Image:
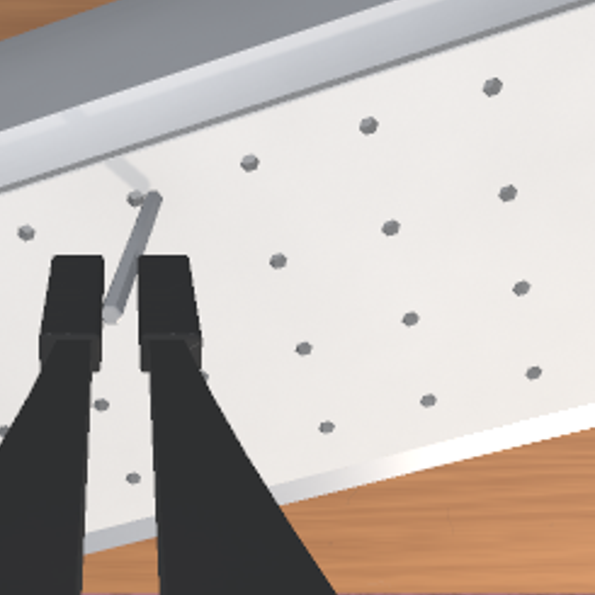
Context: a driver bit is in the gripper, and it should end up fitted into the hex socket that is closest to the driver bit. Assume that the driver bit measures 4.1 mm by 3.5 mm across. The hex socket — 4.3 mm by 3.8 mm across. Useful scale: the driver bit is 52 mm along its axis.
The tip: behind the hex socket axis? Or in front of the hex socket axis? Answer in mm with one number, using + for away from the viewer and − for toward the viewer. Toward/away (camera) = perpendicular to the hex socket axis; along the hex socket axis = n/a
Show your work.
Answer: Tip at [153, 198], hex socket at [135, 198]
Gap along the axis ≈ 1.3 mm
Pushed straight in, it lands at [153, 195]
Its miss has a component of 1.8 px toward the viewer
Scale that way ≈ 4.17 px/mm
Offset = 1.8 / 4.17 = 0.4 mm
Final answer: -0.4

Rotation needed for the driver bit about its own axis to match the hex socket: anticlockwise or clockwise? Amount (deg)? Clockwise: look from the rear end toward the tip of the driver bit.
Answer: Unclear from this view: somewhere between 8 degrees anticlockwise and 42 degrees anticlockwise. I'd look again from closer, or from another side.

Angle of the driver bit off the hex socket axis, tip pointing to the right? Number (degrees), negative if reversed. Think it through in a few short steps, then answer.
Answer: Tip at [153, 198]
50 mm back along its center line: [112, 310]
If it were straight, that would be at [164, 318]
The difference has a component of 51.3 px to the left
At about 5.87 px/mm, that's 51.3 / 5.87 = 8.7 mm
Its rear end leans asin(8.7 / 50) = 10° that way, so its tip points to the right
Final answer: 10

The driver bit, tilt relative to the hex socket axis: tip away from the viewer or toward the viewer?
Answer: away

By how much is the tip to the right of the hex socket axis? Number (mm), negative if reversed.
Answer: 4.0

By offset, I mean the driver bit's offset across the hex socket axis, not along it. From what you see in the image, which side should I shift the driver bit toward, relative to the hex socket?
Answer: The left
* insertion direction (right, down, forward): [0.00, -0.49, 0.87]
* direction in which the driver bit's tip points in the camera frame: [0.17, -0.46, 0.87]
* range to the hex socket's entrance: 20.0 cm
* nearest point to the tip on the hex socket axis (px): [135, 201]
